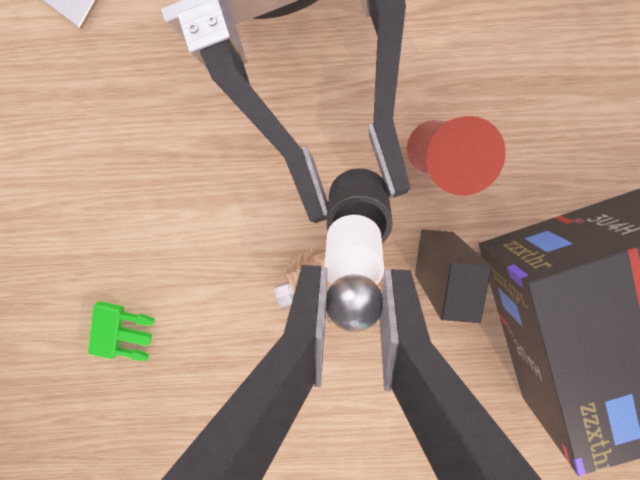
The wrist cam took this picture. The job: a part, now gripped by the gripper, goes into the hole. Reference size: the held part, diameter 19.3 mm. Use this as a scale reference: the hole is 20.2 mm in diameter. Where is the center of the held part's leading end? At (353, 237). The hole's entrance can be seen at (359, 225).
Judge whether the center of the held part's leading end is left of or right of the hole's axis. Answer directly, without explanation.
Left
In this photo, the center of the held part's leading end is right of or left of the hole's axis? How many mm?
2.1 mm left
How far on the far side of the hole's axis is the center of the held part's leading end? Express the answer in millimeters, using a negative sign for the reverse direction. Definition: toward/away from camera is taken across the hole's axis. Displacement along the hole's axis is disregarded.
0.0
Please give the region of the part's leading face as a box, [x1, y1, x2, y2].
[328, 215, 379, 257]
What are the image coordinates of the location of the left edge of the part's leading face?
(328, 237)
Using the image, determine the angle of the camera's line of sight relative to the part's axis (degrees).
34
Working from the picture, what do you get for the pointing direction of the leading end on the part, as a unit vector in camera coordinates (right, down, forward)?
[0.06, -0.57, 0.82]
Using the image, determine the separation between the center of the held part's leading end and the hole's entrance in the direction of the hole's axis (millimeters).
7.9
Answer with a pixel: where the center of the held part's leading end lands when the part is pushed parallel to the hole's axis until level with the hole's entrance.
(353, 225)
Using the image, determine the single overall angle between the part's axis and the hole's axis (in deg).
0
